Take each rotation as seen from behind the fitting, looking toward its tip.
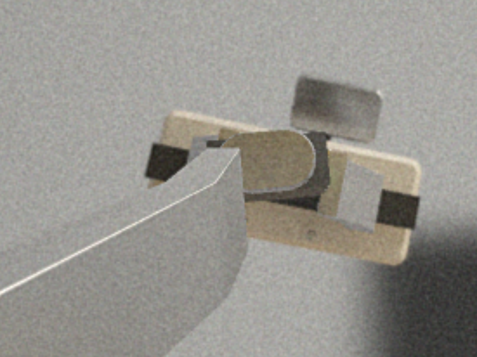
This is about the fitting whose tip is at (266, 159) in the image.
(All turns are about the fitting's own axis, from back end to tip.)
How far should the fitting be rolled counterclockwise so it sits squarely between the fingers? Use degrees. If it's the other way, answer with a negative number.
17

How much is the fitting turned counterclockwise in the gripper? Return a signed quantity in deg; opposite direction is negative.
-17

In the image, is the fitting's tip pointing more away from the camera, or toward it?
Toward
